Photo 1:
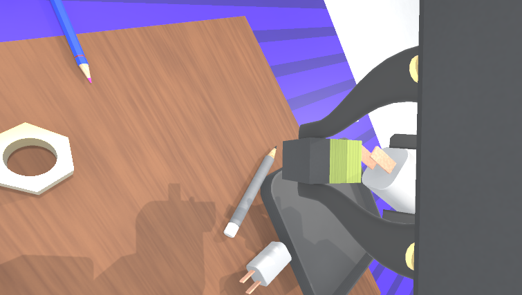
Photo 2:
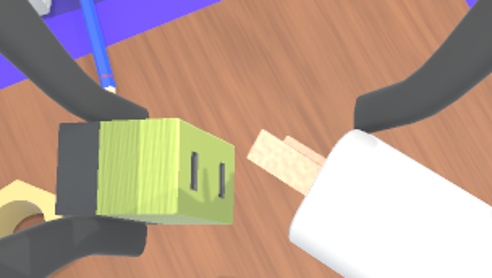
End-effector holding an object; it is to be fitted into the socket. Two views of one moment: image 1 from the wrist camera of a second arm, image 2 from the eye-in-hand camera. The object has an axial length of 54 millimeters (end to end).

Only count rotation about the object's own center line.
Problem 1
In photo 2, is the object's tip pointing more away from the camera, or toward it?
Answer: Away
